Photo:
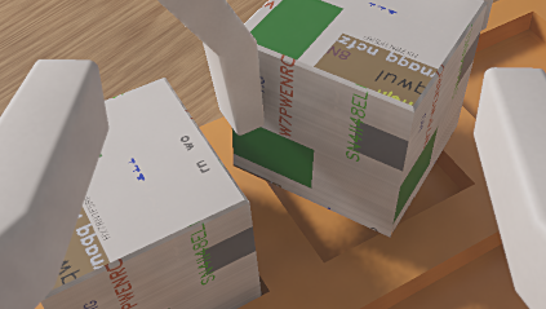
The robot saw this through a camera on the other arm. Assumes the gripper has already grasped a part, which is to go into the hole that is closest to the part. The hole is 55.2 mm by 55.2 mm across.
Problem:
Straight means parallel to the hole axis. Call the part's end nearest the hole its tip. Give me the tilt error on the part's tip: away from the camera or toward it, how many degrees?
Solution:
Toward the camera, 3°
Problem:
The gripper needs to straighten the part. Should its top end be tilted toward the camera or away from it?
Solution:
toward
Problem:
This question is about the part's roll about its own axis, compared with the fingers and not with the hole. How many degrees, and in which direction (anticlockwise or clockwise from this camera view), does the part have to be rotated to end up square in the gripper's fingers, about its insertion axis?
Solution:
31°, clockwise
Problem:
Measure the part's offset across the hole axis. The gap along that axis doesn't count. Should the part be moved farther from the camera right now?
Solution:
Yes
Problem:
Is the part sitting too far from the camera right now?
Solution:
No
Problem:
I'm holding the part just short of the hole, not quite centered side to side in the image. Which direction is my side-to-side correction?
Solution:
Rightward.
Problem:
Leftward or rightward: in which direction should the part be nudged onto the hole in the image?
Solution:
Rightward
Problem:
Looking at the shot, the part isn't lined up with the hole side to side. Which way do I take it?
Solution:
Right
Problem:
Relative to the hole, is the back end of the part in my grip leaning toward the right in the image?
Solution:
Yes
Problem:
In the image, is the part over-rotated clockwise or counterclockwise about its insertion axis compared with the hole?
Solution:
counterclockwise
